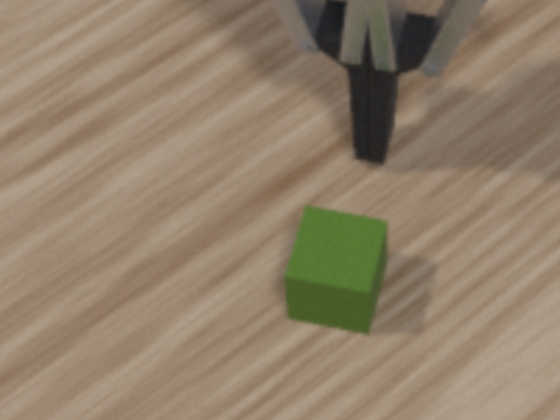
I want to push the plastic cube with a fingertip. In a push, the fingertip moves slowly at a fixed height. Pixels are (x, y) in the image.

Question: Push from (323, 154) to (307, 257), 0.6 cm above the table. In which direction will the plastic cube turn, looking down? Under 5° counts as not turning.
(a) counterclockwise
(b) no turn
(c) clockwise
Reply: a
